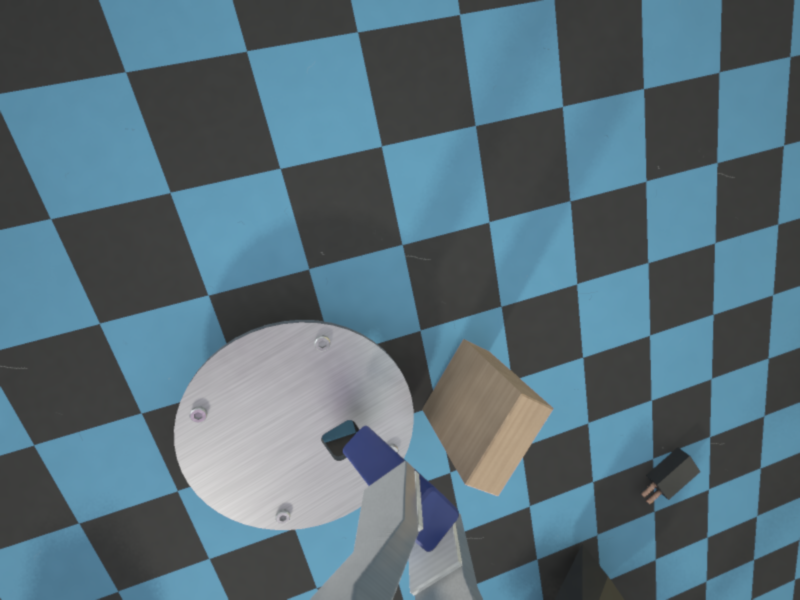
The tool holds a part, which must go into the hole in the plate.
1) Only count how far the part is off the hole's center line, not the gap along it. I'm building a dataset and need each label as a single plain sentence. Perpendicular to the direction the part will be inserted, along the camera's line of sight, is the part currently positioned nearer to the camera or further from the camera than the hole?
It is positioned nearer to the camera.

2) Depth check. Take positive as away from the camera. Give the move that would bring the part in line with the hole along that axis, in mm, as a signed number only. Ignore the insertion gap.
+2.5

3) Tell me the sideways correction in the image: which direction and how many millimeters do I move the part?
Left, 7.3 mm

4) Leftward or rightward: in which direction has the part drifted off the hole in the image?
Rightward

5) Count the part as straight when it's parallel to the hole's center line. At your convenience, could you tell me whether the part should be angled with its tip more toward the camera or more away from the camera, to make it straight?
Toward

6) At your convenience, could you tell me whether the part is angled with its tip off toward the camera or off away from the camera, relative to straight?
Away

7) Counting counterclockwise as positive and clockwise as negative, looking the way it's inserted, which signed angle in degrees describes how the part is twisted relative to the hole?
11.7°

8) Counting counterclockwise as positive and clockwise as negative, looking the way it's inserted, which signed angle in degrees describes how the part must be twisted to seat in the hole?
-11.7°

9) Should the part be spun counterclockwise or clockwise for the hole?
Clockwise

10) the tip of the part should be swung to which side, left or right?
right

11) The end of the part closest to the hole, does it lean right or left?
It leans left.

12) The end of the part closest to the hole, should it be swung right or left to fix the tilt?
It should be swung right.
